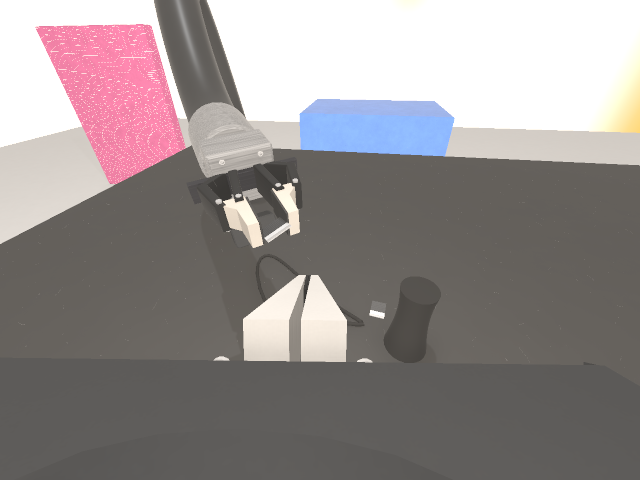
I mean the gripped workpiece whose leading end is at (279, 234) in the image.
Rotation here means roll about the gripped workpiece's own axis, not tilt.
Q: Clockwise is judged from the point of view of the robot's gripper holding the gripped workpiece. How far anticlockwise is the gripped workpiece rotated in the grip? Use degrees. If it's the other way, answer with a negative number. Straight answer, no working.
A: -18
